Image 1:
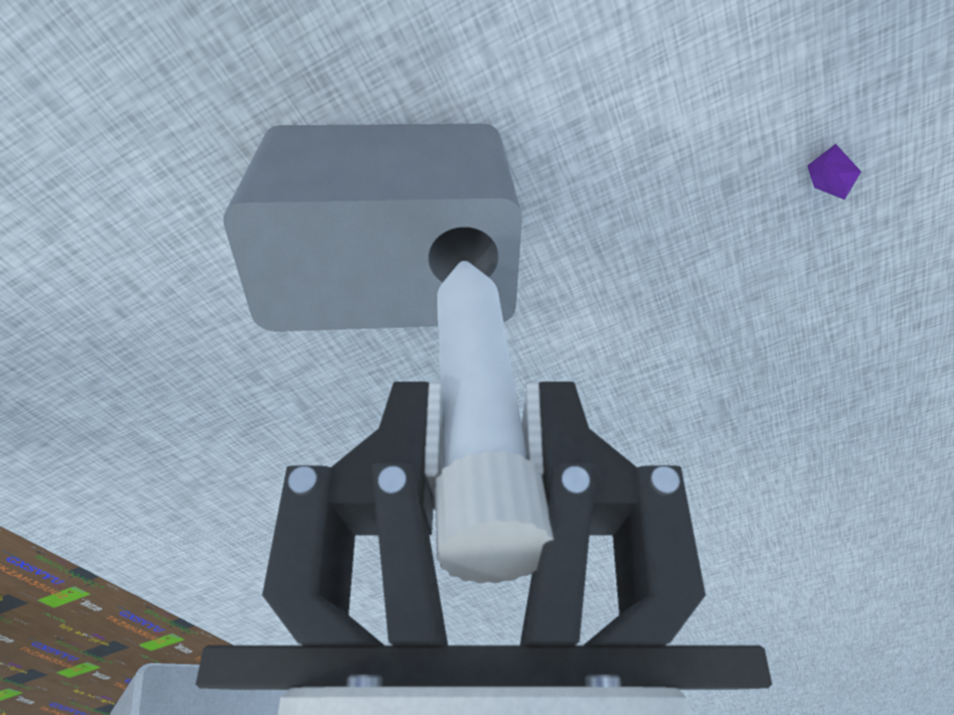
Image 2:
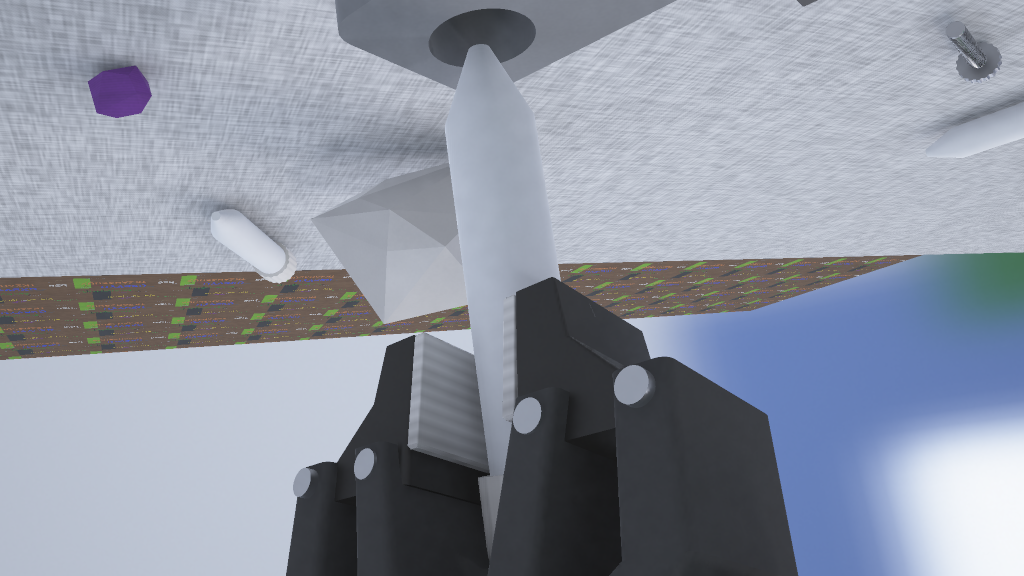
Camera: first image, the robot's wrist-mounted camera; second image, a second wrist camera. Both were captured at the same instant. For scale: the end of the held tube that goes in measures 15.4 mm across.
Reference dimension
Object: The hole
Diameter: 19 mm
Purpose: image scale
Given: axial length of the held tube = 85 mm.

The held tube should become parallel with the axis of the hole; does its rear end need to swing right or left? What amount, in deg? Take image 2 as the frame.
0°
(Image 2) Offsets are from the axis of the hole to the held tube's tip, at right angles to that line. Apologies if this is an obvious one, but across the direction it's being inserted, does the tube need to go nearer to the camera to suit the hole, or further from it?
further
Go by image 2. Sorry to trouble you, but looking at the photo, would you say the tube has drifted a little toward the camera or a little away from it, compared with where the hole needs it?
toward
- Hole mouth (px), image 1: (463, 258)
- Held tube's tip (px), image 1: (464, 267)
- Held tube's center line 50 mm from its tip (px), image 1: (479, 400)
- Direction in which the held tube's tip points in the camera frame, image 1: [-0.09, -0.67, 0.74]
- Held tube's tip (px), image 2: (479, 49)
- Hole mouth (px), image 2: (482, 39)
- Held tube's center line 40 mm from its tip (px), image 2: (511, 271)
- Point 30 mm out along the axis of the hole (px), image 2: (507, 201)
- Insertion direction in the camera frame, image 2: [-0.15, -0.97, 0.21]
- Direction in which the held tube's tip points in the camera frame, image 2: [-0.14, -0.97, 0.21]
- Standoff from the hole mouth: 2 mm
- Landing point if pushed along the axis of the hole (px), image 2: (477, 37)
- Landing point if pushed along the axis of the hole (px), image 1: (463, 262)
